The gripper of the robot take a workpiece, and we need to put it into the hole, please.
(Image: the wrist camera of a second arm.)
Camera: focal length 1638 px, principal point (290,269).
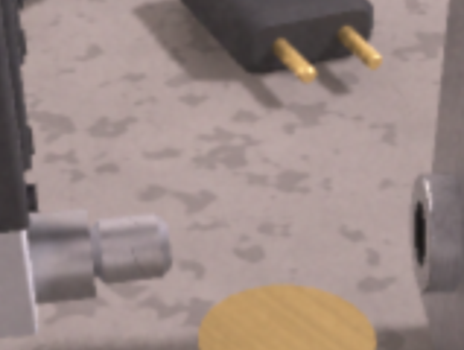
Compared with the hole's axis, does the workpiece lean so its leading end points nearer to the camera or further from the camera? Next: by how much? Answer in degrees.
1 degree further
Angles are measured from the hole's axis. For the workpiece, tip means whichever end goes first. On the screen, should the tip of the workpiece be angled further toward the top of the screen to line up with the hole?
No
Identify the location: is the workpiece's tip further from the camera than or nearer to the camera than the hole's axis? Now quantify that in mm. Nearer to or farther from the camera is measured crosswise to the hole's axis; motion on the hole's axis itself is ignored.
Can't tell exactly from this view: probably between 3.0 mm nearer and 9.0 mm further. A closer look or another angle would help.
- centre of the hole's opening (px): (420,233)
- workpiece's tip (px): (169,244)
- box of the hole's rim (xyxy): [414, 200, 426, 267]
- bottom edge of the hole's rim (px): (421,267)
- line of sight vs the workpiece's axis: 87 degrees
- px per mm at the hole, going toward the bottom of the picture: 5.4
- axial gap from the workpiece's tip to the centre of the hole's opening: 46.5 mm
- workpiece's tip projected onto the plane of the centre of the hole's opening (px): (421,236)
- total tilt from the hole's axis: 5 degrees
